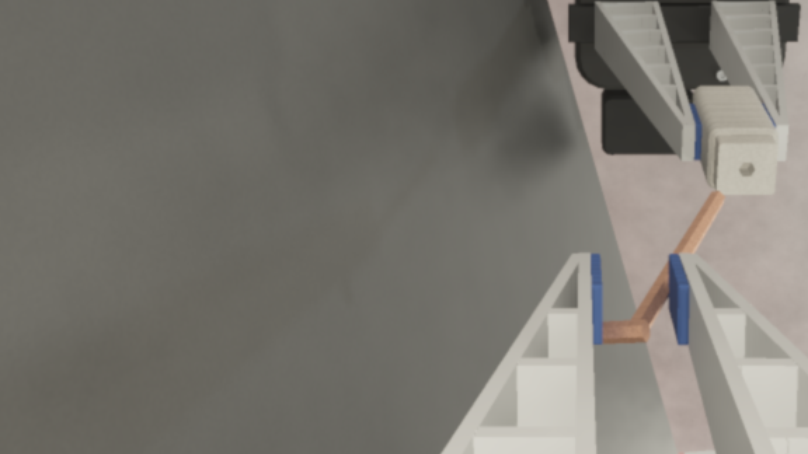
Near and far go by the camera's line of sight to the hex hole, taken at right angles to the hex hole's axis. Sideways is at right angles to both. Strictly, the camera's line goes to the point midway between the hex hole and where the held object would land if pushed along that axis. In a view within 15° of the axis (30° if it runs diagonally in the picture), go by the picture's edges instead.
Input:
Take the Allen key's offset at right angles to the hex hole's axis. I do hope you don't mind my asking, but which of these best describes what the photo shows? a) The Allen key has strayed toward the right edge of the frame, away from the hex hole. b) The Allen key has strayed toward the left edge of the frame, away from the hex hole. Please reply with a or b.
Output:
b

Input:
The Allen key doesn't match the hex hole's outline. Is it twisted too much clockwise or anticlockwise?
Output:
anticlockwise

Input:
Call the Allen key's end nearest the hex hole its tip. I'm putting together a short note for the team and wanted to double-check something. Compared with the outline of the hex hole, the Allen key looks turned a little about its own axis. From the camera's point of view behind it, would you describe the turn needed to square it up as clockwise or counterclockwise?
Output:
Clockwise

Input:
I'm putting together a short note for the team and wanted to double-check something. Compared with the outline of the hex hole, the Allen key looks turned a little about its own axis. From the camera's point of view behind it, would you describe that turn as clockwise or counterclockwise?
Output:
Counterclockwise

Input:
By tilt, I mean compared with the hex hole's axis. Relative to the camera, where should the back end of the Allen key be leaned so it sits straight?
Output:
Away from the camera

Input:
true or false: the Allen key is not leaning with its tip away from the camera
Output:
false

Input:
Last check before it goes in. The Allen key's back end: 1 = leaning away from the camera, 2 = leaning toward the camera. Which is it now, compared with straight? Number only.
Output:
2

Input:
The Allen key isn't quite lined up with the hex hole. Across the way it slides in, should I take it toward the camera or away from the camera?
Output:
away

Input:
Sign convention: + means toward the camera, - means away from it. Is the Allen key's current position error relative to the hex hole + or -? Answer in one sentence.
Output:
The error is +.

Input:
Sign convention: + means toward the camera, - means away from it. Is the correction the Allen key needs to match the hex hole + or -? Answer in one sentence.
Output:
The correction is -.

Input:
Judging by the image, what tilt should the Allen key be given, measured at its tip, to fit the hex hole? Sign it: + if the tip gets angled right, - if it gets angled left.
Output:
-21°

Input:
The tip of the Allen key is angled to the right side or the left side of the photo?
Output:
It is angled to the right side.

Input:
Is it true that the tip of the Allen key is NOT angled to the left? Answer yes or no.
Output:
yes
